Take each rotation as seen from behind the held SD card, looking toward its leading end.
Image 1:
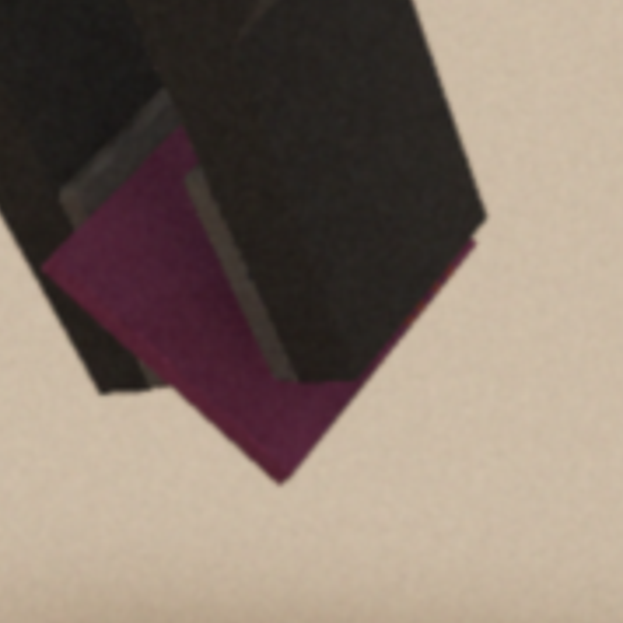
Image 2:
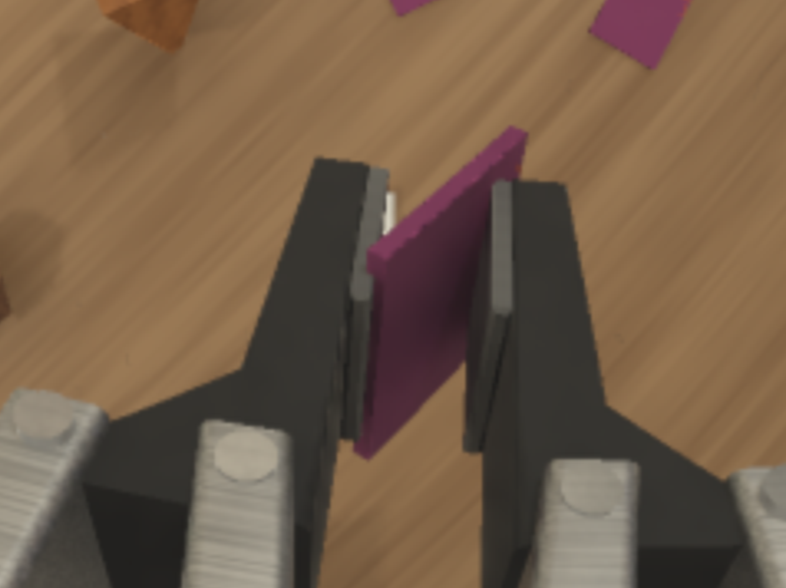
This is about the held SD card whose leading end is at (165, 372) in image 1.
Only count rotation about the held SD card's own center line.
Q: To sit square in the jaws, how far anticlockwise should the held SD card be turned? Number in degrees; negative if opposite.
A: 31.6
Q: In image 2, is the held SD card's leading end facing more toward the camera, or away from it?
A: Away
